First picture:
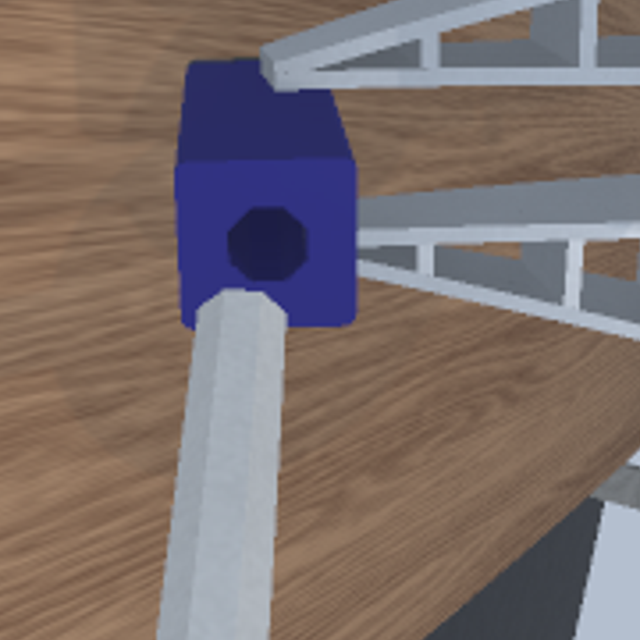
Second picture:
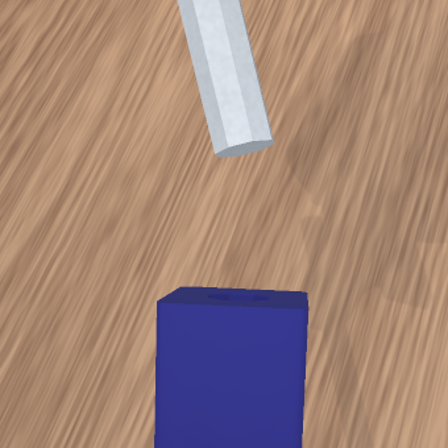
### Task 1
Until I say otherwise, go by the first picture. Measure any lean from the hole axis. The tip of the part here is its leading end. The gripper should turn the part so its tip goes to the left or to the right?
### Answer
So the tip goes to the left.
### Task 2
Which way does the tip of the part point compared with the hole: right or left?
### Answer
Right
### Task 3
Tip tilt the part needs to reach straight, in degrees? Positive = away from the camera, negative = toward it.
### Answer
+16°
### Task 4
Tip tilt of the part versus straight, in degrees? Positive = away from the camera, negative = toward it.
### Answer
-16°
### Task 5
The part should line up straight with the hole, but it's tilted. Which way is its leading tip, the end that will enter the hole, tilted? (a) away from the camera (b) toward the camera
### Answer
b
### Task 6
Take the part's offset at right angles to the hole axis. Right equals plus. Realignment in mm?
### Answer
2.5 mm
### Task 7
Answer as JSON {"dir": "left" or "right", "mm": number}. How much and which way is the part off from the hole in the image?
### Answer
{"dir": "left", "mm": 2.5}
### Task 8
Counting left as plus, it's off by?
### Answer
2.5 mm
